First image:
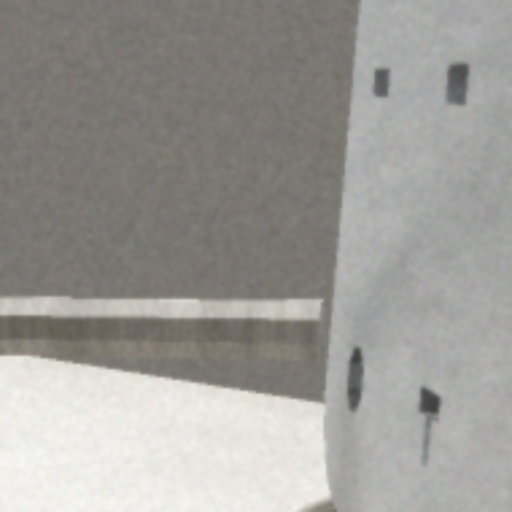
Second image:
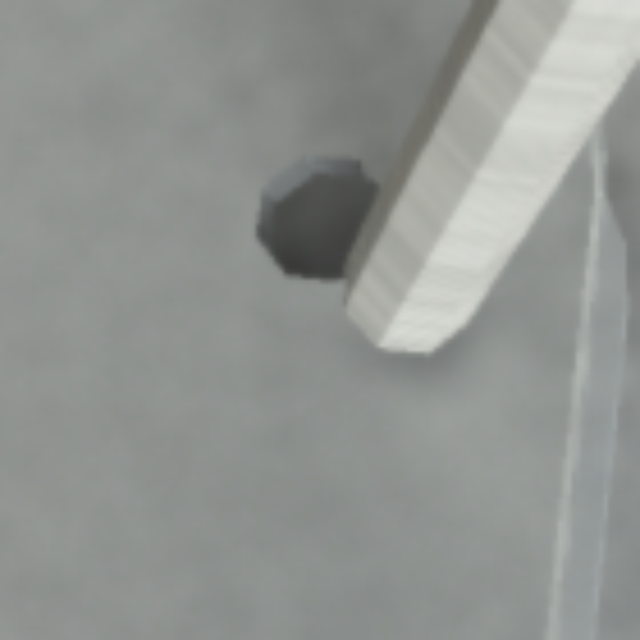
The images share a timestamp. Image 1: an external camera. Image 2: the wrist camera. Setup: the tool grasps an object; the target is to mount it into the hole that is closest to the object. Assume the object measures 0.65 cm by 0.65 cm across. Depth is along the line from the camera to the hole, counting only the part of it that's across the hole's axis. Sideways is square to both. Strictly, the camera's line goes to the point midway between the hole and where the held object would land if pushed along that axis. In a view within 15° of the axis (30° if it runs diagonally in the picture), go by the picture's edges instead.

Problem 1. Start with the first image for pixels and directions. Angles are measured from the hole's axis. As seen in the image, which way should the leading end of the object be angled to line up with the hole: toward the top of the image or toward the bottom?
bottom
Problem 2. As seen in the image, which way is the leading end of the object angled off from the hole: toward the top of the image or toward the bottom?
top
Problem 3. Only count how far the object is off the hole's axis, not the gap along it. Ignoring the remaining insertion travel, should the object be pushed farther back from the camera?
No.
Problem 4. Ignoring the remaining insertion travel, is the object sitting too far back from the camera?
Yes.
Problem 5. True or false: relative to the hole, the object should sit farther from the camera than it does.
False
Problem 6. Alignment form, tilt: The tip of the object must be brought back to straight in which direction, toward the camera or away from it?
The tip must be brought back 17.9° away from the camera.
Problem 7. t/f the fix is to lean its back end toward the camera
true
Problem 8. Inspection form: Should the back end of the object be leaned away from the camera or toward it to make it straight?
The back end should be leaned 17.9° toward the camera.
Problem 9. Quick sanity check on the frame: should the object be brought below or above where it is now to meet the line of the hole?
Below
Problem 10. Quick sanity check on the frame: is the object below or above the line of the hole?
Above
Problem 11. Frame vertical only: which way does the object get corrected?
Toward the bottom
